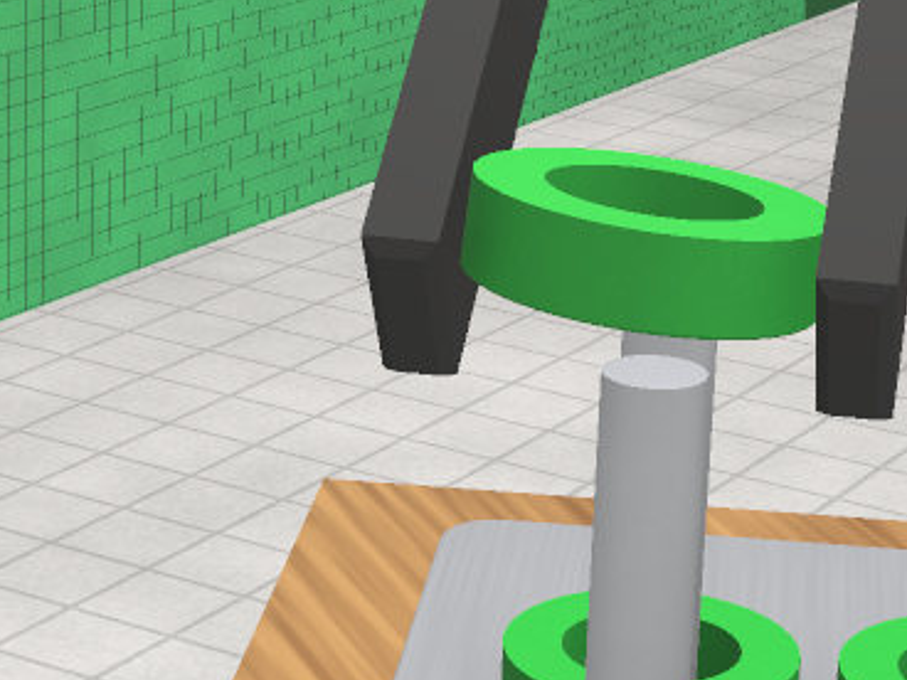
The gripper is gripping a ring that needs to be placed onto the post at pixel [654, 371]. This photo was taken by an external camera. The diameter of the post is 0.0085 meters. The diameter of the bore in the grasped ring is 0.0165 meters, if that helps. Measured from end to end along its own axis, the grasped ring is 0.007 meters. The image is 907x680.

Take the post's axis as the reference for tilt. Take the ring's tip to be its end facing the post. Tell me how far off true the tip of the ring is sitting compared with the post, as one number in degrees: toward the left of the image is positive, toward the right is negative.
5°

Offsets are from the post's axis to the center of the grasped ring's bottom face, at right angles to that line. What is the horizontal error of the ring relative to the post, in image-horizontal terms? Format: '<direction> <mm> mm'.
left 2 mm

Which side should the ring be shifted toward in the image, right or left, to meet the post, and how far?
Right, 2 mm

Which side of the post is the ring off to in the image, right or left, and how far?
Left, 2 mm

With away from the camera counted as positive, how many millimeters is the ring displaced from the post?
-11 mm

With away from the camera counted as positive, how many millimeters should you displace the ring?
11 mm

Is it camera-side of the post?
Yes.

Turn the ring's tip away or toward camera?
away
